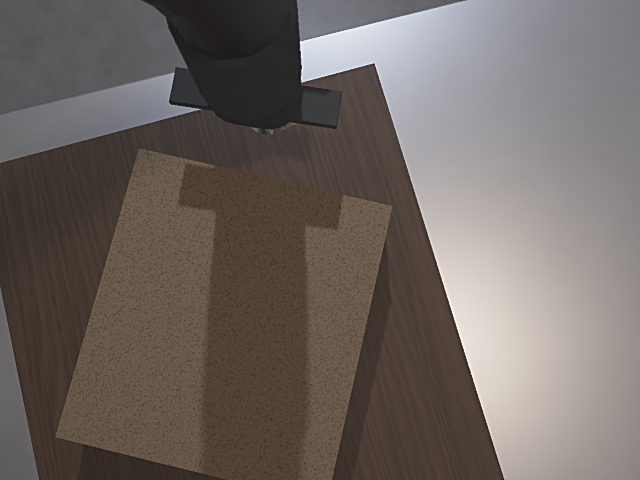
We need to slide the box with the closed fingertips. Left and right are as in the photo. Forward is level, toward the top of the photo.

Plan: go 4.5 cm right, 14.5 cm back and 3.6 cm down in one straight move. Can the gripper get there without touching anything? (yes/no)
no
